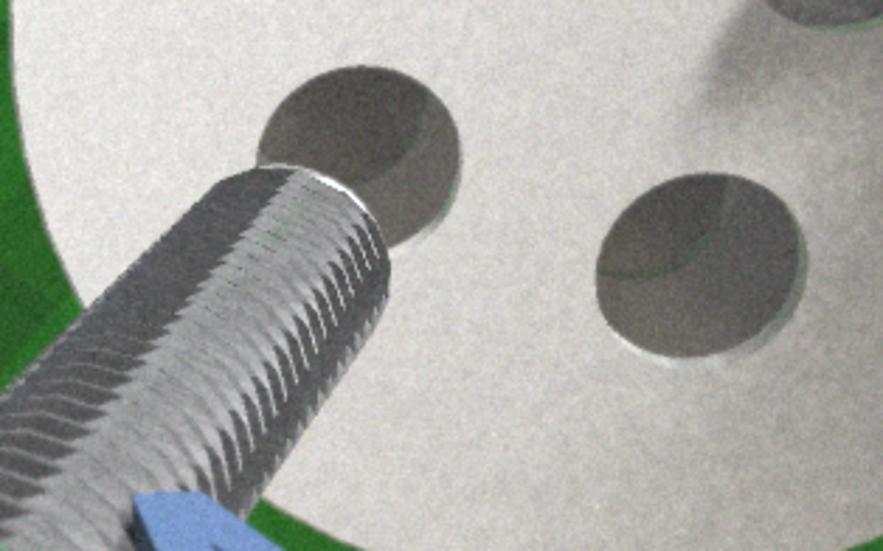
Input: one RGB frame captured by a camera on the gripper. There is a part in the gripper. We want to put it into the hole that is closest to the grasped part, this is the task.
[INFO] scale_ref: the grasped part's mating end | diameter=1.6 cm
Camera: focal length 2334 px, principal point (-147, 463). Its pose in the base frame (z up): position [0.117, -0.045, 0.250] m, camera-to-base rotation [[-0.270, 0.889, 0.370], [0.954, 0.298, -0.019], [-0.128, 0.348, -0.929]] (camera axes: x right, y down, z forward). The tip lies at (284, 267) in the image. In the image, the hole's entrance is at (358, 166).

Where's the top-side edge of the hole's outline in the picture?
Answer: (366, 65)

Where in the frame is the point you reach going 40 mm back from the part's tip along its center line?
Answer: (106, 478)

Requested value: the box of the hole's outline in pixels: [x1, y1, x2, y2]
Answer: [255, 65, 463, 265]

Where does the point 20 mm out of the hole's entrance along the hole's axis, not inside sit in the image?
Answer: (377, 227)

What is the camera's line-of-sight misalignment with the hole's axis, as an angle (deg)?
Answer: 14°

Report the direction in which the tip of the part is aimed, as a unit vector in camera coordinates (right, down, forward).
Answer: [0.41, -0.37, 0.83]

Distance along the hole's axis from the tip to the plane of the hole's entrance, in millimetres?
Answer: Can't tell exactly from nearly end-on: about 30 to 52 mm. A look from the side would help.

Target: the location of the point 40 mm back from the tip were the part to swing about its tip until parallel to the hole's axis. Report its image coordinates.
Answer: (315, 462)

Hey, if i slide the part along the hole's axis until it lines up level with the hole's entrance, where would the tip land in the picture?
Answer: (267, 162)

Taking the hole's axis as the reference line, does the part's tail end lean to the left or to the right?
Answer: left

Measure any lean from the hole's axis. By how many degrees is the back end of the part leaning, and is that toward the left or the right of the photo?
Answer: 17°, toward the left.

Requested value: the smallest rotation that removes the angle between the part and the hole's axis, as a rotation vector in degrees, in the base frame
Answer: [-15, -8, 0]

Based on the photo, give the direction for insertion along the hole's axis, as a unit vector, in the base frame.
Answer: [0.00, 0.00, -1.00]

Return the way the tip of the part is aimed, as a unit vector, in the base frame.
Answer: [-0.13, 0.26, -0.96]

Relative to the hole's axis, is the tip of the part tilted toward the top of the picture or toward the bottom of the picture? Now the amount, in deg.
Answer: up, 3°

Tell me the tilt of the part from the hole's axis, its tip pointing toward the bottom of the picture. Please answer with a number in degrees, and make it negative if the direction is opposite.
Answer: -3

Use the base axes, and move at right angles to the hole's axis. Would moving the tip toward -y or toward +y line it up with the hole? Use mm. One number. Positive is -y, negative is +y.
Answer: -7.4

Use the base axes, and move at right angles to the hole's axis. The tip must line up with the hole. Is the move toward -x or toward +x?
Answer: -x
